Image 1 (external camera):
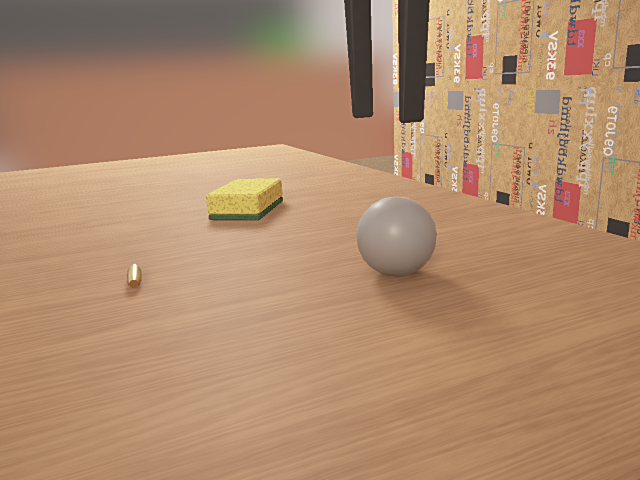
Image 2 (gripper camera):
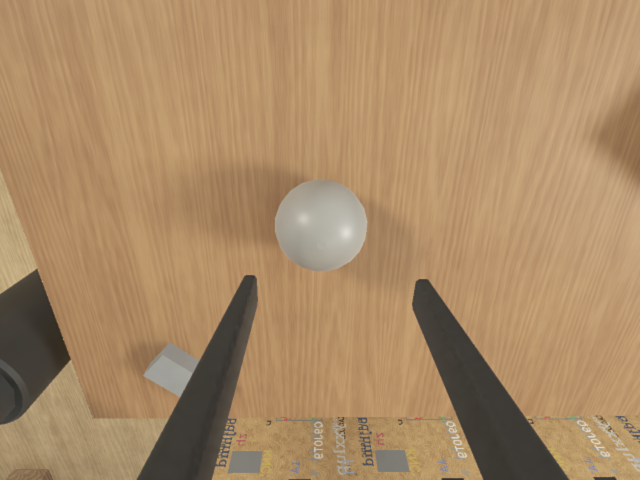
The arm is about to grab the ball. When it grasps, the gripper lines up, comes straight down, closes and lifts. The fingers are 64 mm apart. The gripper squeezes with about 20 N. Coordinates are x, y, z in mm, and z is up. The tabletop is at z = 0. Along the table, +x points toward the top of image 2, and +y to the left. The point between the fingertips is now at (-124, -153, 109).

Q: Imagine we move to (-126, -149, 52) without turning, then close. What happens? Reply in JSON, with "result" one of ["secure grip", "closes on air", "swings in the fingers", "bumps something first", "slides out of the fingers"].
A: {"result": "slides out of the fingers"}

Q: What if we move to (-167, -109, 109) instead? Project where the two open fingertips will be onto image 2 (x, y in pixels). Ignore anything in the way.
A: (166, 370) and (306, 372)

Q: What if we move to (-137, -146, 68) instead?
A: (258, 268) and (378, 270)

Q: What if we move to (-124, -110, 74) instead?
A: (181, 251) and (310, 254)

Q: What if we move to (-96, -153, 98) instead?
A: (256, 215) and (414, 219)

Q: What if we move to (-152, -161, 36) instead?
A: (291, 264) and (393, 266)

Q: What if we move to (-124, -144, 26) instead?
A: (263, 216) and (366, 219)

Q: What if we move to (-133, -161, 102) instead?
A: (279, 297) and (425, 300)
